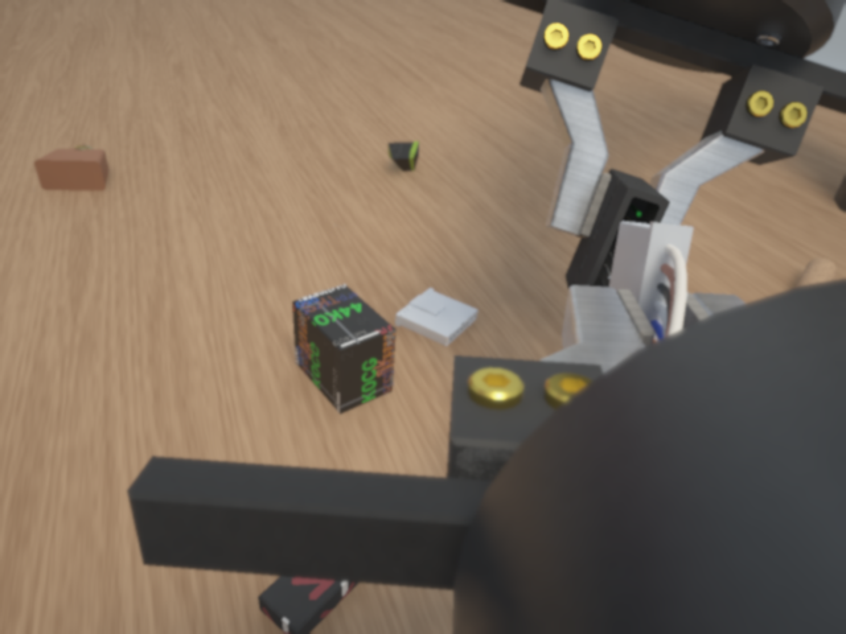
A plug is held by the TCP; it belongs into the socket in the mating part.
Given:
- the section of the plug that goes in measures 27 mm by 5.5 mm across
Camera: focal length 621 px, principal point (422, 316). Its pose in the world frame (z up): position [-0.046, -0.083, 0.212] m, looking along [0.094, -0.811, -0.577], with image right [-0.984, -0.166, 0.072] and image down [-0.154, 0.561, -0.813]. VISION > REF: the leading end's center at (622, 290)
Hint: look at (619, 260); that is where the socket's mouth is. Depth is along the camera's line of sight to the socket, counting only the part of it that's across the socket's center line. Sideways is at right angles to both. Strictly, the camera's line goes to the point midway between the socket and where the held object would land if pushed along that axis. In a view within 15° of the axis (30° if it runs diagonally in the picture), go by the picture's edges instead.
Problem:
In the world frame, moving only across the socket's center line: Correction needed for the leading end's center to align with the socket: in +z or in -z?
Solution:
+z
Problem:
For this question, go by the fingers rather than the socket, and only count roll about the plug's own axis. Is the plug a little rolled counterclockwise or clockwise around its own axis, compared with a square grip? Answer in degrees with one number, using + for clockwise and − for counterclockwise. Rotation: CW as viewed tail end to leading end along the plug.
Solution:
3
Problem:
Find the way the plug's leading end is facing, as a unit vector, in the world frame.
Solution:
[0.01, -0.92, -0.40]
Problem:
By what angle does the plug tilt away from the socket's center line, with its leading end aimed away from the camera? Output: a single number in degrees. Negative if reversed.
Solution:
8
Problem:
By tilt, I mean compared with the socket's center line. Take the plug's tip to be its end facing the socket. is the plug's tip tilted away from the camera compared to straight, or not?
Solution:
yes
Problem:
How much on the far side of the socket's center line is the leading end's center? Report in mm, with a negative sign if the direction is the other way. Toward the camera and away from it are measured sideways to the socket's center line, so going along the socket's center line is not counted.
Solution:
1.8
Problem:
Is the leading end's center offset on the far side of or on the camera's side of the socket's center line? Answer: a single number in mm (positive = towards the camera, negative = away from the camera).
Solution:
-1.8
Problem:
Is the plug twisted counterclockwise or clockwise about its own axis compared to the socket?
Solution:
Counterclockwise
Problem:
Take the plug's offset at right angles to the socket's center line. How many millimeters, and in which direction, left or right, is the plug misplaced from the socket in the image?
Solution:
2.1 mm, left
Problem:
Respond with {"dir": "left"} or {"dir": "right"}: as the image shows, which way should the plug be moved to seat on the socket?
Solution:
{"dir": "right"}
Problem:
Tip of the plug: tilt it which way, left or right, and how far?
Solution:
7° to the right
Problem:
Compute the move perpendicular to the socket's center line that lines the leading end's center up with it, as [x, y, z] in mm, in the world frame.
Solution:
[-0.6, -0.6, 2.7]
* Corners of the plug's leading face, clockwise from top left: (620, 221), (648, 224), (624, 356), (597, 352)
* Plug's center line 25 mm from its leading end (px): (653, 312)
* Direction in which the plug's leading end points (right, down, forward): [0.12, -0.19, 0.98]
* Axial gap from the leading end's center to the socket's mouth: 12.2 mm
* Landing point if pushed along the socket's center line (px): (614, 272)
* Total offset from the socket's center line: 2.8 mm
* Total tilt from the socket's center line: 10°
